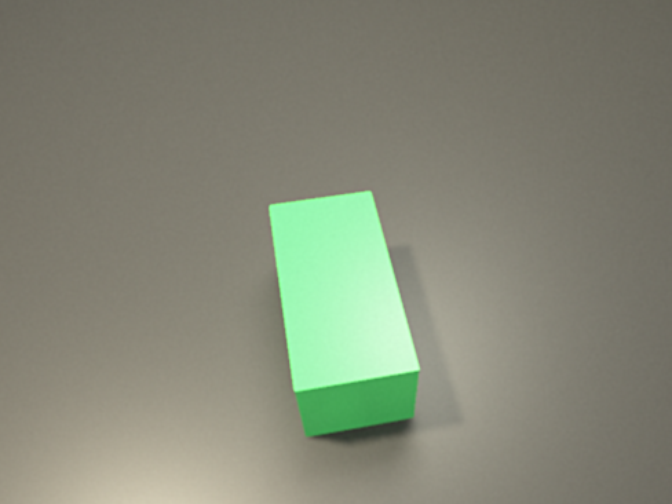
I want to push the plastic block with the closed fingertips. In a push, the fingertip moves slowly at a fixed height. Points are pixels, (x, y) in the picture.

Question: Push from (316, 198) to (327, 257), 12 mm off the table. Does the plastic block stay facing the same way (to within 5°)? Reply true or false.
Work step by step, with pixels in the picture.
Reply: In the picture, it goes mostly down.
The center of mass is at (339, 308). Projected to the push's height, it's at (340, 322).
The push's line passes through the center of mass.
Pushing down, through the center of mass, slides it with almost no turn.
Answer: true
